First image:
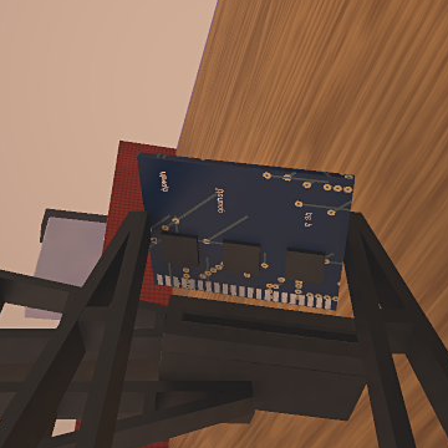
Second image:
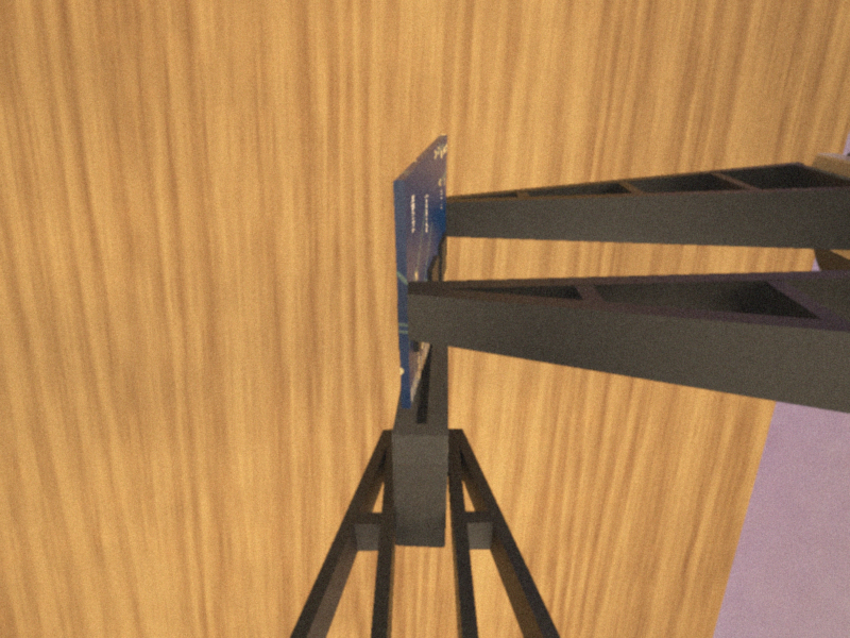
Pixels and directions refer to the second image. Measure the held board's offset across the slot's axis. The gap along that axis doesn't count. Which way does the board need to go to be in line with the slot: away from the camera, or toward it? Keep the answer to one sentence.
It needs to go away from the camera.
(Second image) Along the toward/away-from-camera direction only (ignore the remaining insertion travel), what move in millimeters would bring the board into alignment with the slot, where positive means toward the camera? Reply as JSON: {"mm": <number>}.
{"mm": -8.9}
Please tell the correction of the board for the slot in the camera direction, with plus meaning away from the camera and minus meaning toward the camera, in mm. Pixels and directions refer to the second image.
+8.9 mm
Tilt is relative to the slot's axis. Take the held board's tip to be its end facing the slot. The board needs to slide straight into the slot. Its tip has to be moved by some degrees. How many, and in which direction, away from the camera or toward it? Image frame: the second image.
8 degrees, toward the camera.
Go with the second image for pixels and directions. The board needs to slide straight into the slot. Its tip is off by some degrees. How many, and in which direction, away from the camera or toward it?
8 degrees, away from the camera.
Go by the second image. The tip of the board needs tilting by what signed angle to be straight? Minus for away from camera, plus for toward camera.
+8°
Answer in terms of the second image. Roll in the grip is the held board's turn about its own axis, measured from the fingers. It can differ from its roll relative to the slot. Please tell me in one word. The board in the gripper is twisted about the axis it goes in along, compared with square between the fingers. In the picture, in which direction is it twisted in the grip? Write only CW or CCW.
CW
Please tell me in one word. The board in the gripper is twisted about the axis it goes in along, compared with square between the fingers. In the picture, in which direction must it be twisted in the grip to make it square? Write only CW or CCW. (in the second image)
CCW
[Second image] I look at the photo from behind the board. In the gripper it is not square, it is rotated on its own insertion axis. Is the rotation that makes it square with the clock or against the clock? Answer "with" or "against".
against
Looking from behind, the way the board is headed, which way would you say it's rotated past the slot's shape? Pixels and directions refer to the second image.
Clockwise.
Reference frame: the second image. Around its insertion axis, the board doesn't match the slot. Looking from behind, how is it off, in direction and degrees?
Clockwise by 7°
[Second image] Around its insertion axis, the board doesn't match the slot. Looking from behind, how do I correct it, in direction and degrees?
Counter-clockwise by 7°
